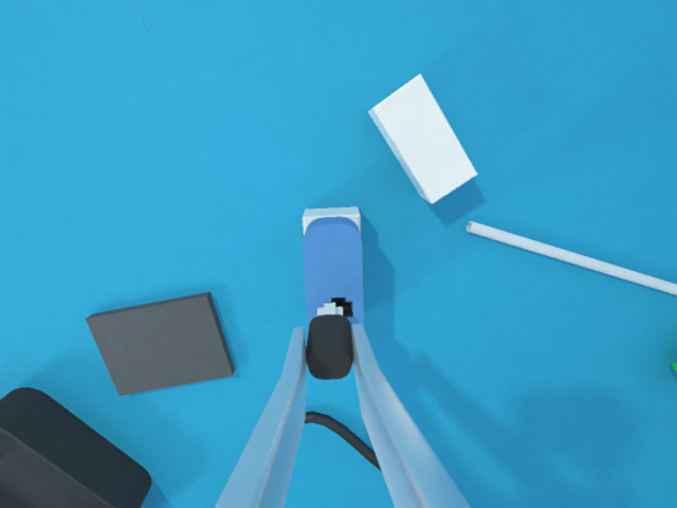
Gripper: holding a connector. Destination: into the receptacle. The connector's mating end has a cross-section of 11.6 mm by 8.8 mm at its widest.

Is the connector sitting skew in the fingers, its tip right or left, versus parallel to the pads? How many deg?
Right, 2°
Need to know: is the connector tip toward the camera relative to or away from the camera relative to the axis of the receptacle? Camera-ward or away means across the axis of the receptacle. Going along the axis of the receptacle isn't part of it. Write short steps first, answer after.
Tip at (330, 313), receptacle at (338, 309)
Gap along the axis ≈ 6.1 mm
Pushed straight in, it lands at (330, 307)
Its miss has a component of 1.9 px toward the camera
Scale that way ≈ 1.86 px/mm
Offset = 1.9 / 1.86 = 1.0 mm
Answer: Toward
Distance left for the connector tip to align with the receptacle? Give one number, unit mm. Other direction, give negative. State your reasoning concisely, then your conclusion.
Tip at (330, 313), receptacle at (338, 309)
Gap along the axis ≈ 6.1 mm
Pushed straight in, it lands at (330, 307)
Its miss has a component of 8.5 px left
Scale that way ≈ 2.05 px/mm
Offset = 8.5 / 2.05 = 4.1 mm
Answer: -4.1
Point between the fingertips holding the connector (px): (329, 346)
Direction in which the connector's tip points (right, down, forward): [0.00, -0.30, 0.95]
